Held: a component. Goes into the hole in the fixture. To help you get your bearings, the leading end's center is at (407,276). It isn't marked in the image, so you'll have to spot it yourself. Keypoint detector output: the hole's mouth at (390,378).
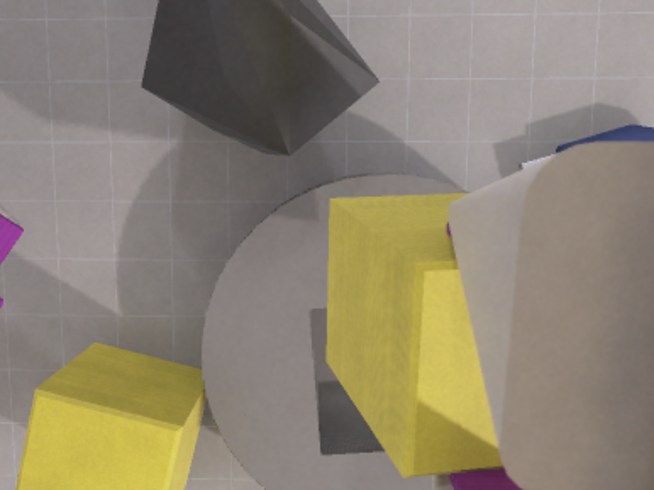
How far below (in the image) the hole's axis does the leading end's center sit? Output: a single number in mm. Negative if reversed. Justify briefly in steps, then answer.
Leading end at (407,276), hole at (390,378)
Gap along the axis ≈ 39.4 mm
Pushed straight in, it lands at (394,257)
Its miss has a component of 121.0 px up in the image
Scale that way ≈ 3.41 px/mm
Offset = 121.0 / 3.41 = 35.5 mm
Answer: -35.5
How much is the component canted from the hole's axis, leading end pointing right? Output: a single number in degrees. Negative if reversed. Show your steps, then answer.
Leading end at (407,276)
30 mm back along its center line: (456,317)
If it were straight, that would be at (421,297)
The difference has a component of 37.2 px right
At about 4.98 px/mm, that's 37.2 / 4.98 = 7.5 mm
Its rear end leans asin(7.5 / 30) = 14° that way, so its leading end points left
Answer: -14
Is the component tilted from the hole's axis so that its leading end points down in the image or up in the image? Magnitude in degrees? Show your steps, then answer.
Leading end at (407,276)
30 mm back along its center line: (456,317)
If it were straight, that would be at (421,297)
The difference has a component of 20.8 px down in the image
At about 4.87 px/mm, that's 20.8 / 4.87 = 4.3 mm
Its rear end leans asin(4.3 / 30) = 8° that way, so its leading end points up in the image
Answer: up, 8°
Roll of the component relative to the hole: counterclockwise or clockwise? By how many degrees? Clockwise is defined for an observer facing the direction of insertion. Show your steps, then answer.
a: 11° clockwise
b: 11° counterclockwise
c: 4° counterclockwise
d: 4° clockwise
Across its leading end, its midline runs from (403,349) to (411,199)
Matched to the hole, that would run from (408,348) to (405,199)
So it's rolled about 4° clockwise
Answer: d
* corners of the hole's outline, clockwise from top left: (308,309), (464,297), (471,446), (320,455)
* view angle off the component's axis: 26°
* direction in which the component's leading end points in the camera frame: [-0.19, -0.31, 0.93]
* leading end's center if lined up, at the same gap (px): (402,420)
